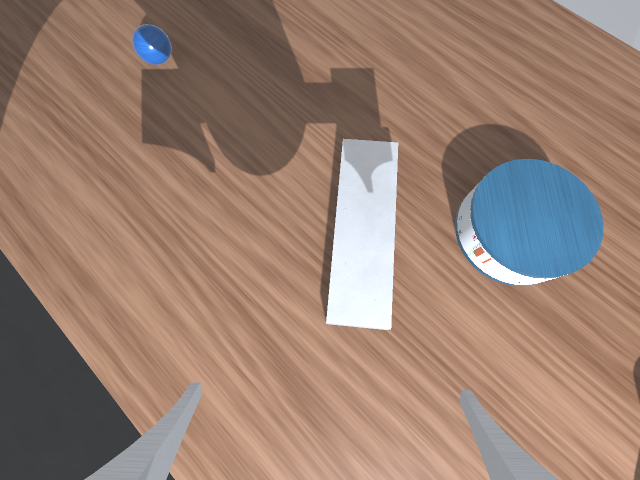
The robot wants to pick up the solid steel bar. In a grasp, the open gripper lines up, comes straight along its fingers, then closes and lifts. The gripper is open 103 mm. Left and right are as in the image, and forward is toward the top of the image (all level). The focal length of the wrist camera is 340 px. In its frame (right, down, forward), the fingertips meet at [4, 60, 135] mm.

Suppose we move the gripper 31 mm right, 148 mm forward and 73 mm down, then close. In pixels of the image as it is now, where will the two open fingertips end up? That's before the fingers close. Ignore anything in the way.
[299, 155] and [442, 155]

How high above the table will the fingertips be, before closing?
34 mm

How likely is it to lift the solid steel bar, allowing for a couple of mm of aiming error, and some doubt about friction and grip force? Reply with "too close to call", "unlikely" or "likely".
unlikely
